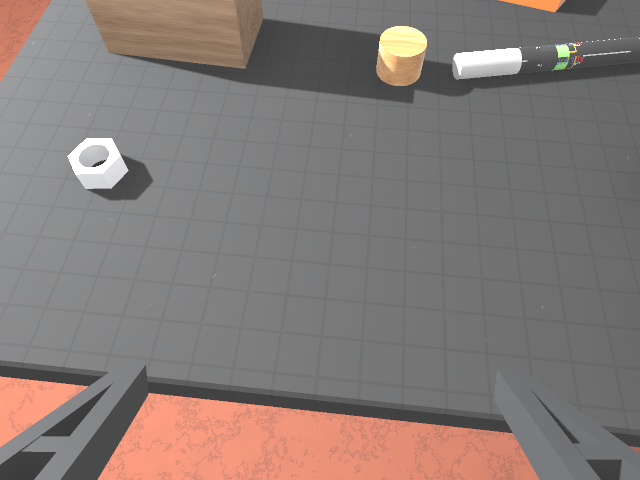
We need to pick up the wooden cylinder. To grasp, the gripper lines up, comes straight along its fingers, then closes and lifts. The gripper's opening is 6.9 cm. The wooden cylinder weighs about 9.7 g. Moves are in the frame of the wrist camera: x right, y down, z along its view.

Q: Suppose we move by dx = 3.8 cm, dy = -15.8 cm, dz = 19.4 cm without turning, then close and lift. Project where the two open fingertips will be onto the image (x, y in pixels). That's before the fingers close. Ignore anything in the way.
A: (326, 22) and (442, 23)

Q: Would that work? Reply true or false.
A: false
